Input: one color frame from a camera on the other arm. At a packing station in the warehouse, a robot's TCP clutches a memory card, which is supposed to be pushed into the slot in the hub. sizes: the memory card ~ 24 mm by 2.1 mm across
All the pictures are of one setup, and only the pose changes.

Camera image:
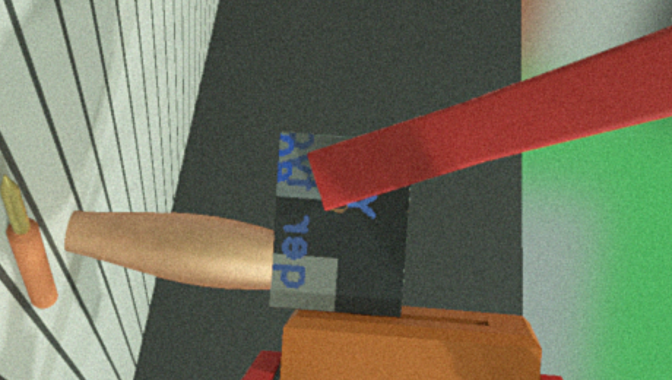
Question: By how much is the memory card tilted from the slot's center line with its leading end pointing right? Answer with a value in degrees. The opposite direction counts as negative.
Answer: 0
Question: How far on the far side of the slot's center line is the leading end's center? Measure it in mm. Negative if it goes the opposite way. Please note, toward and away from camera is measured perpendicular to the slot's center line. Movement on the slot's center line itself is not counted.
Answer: 0
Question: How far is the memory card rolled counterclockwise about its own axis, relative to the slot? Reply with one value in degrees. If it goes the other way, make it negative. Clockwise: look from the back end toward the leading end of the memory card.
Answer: 0
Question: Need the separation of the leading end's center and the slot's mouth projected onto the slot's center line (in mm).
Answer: 0 mm

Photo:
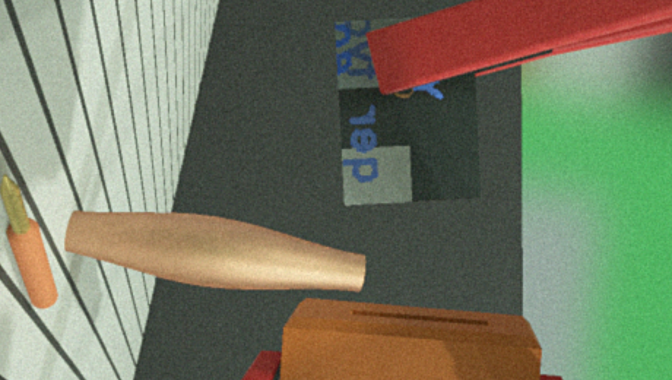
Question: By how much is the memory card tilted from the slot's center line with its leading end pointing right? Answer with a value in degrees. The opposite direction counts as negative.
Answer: 7
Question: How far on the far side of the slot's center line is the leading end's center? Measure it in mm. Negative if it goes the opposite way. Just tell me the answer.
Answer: -4
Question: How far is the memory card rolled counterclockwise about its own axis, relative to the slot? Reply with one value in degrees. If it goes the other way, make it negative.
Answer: 4
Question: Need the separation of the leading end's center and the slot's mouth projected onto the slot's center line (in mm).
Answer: 22 mm
